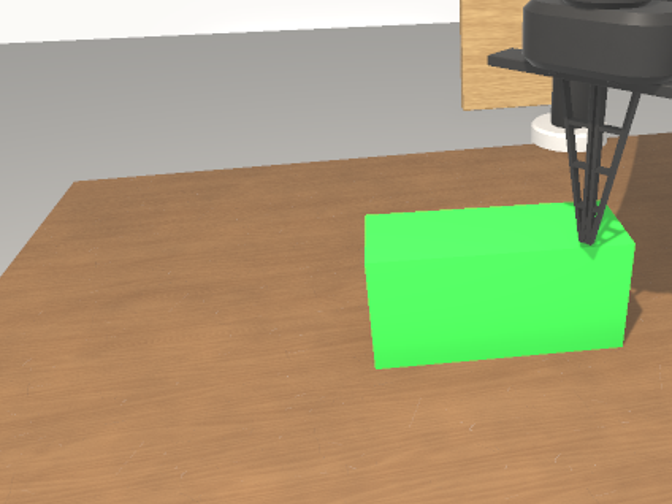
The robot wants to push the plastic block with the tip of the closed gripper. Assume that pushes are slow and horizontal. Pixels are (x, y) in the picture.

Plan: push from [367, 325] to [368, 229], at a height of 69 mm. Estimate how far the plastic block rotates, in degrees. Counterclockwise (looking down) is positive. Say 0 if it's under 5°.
-29
